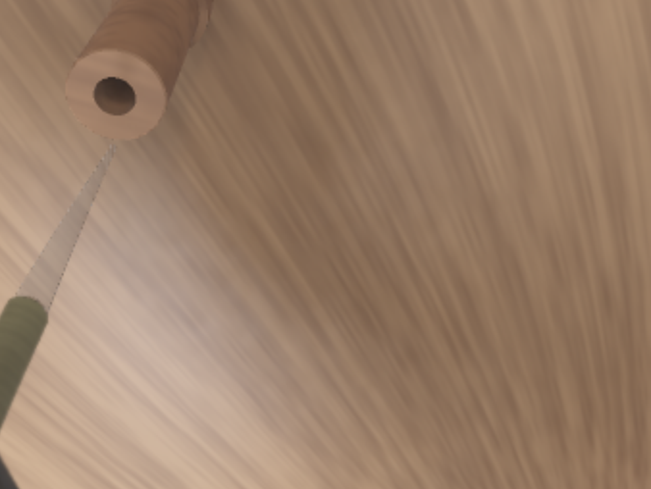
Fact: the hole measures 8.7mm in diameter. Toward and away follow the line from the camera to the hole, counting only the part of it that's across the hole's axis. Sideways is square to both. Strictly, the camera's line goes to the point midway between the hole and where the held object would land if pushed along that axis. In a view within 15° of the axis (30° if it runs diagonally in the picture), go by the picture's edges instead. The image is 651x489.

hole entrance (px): [114, 96]
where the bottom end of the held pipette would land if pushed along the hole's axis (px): [124, 123]

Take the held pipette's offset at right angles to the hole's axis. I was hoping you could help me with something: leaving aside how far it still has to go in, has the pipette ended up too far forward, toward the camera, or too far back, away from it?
back

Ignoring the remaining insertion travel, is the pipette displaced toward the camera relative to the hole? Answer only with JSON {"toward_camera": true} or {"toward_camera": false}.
{"toward_camera": false}

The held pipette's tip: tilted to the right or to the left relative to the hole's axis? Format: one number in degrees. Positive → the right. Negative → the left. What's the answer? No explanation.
3.1

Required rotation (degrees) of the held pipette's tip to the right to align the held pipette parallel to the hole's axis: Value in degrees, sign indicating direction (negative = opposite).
-3.1
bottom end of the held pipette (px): [113, 147]
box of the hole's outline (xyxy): [93, 77, 135, 115]
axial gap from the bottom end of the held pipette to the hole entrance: 8.7 mm
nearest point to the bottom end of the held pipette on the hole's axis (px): [102, 119]

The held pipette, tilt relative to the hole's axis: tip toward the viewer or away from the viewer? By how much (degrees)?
1.7 deg toward
